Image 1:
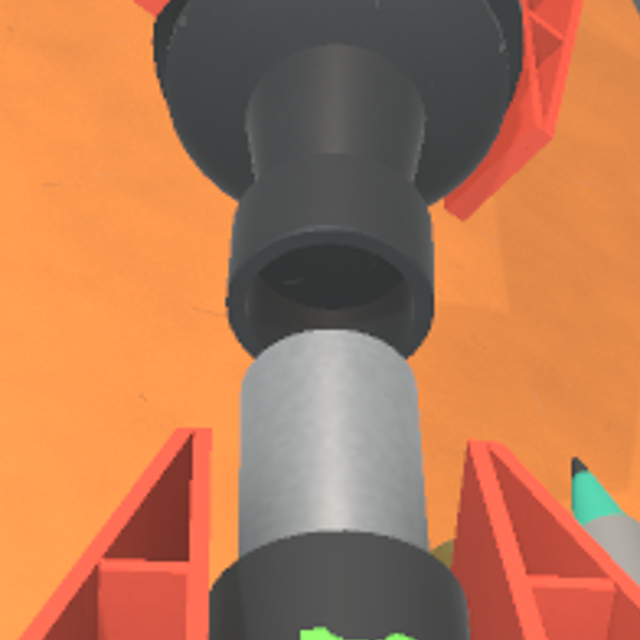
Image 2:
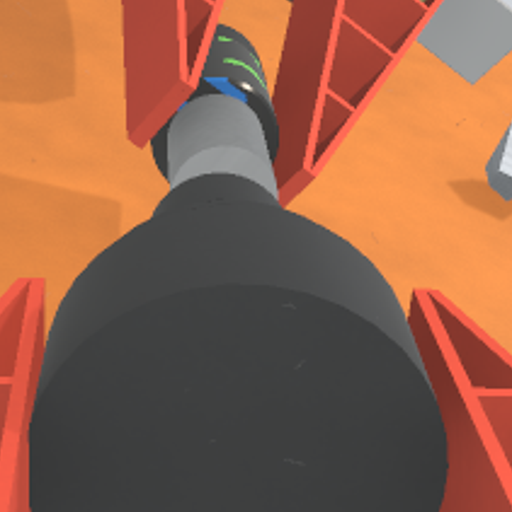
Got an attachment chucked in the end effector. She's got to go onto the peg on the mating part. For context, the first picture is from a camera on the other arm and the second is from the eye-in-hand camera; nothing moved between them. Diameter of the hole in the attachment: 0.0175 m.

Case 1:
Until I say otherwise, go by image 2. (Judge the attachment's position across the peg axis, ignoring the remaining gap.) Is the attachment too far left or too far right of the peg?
left
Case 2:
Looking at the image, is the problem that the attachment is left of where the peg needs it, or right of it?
It's left of it.
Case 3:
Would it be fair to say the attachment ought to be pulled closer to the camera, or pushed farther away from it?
pulled
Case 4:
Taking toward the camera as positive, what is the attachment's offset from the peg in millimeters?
-0.9 mm
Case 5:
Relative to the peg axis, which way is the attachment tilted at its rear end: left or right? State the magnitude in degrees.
left, 1°
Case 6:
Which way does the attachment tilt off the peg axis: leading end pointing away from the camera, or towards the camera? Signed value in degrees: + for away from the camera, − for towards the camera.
2
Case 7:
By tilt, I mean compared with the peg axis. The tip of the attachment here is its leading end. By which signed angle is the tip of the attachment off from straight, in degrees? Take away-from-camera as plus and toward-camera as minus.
+2°
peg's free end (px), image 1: [328, 395]
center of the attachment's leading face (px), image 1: [330, 310]
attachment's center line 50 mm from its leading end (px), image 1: [338, 30]
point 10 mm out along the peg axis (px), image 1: [326, 326]
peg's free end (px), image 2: [224, 197]
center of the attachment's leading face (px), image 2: [218, 240]
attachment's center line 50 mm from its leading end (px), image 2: [230, 400]
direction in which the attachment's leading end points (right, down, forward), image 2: [-0.01, -0.48, 0.88]
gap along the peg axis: 0.0145 m
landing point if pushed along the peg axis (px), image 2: [213, 204]
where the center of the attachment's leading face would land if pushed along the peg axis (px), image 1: [333, 410]
